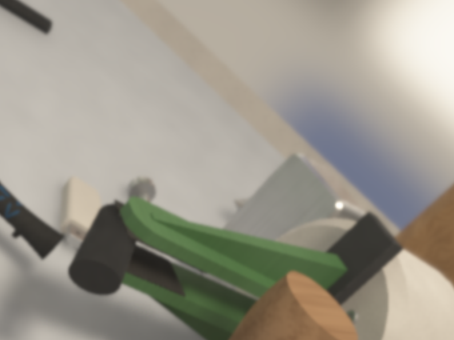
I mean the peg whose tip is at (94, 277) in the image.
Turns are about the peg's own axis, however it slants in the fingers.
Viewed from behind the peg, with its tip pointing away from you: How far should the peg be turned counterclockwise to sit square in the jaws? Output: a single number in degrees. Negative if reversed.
+19
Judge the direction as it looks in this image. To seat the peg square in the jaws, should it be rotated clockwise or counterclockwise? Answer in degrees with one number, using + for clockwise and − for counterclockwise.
+19
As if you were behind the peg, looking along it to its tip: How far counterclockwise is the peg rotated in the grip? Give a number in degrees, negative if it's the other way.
-19
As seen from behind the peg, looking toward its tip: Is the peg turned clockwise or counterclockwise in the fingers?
clockwise
